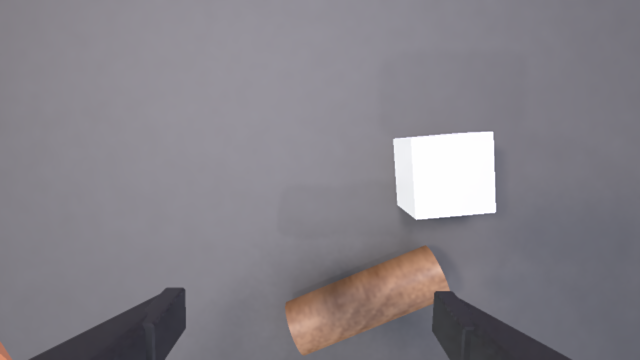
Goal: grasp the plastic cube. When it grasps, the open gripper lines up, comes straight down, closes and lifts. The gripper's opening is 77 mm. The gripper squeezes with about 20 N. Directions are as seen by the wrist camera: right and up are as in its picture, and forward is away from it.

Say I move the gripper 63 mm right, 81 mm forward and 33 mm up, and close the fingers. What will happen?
It's held firmly, and lifts cleanly.

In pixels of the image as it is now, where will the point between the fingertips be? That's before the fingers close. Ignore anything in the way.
(432, 194)

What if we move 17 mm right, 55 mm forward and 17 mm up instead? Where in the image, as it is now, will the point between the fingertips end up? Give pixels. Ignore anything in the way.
(349, 229)

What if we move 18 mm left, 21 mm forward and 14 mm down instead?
(262, 327)
